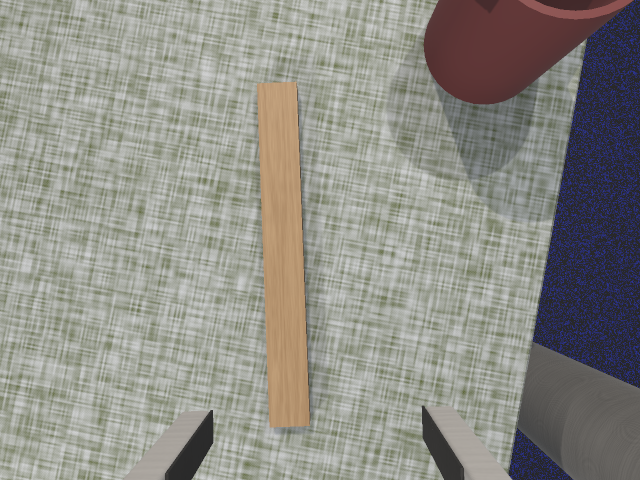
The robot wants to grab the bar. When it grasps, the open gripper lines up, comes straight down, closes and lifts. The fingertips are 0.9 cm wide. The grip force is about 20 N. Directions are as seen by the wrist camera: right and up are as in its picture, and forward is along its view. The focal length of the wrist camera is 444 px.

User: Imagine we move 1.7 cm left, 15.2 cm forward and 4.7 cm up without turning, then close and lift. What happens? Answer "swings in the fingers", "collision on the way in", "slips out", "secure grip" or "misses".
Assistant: secure grip

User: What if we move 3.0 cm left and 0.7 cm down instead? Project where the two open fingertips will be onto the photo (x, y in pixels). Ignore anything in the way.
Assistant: [109, 451] and [317, 447]

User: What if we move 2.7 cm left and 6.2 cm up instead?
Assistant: [118, 208] and [326, 203]

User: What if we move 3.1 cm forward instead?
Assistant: [234, 389] and [401, 385]

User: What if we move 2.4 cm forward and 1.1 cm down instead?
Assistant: [230, 430] and [405, 427]

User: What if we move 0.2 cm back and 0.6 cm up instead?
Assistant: [211, 407] and [423, 402]

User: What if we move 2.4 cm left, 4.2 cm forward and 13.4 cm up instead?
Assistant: [177, 24] and [333, 20]
